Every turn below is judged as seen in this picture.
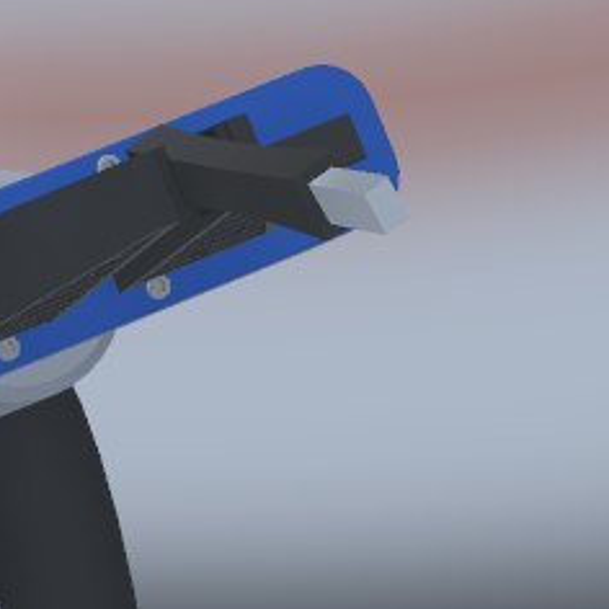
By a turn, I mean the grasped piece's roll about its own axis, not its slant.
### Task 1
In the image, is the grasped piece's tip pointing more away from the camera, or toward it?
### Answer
toward

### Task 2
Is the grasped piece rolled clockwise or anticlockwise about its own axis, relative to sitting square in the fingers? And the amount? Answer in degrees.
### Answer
15.2° anticlockwise
